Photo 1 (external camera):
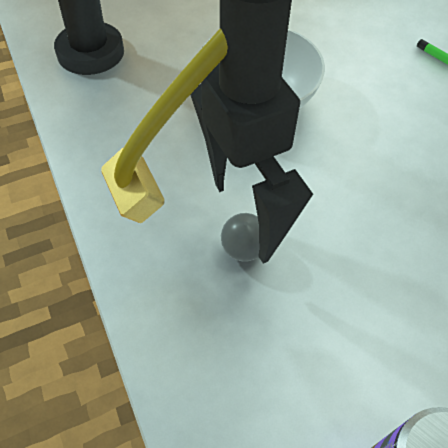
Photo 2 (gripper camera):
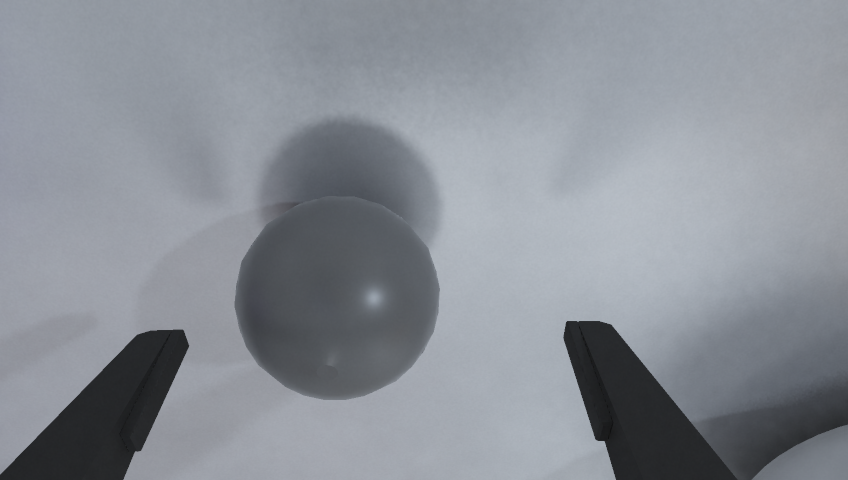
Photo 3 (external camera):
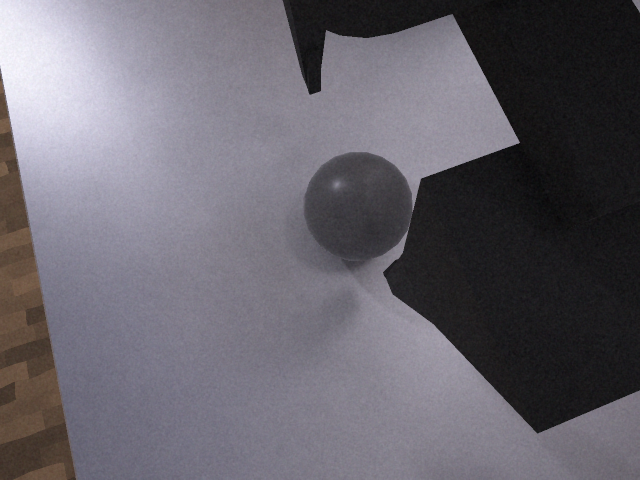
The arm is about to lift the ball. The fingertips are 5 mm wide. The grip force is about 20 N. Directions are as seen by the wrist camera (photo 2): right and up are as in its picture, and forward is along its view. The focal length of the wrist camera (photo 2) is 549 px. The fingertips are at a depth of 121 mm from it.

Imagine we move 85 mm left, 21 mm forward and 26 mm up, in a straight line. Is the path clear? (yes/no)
no

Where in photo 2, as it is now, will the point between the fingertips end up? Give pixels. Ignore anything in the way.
(55, 217)

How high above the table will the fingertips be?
4 mm

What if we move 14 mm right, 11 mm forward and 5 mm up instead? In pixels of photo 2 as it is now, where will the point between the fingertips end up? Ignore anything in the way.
(439, 305)

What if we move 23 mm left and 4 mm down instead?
(270, 351)

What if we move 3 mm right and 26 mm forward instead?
(397, 316)

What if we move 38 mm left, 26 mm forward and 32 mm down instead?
(243, 437)
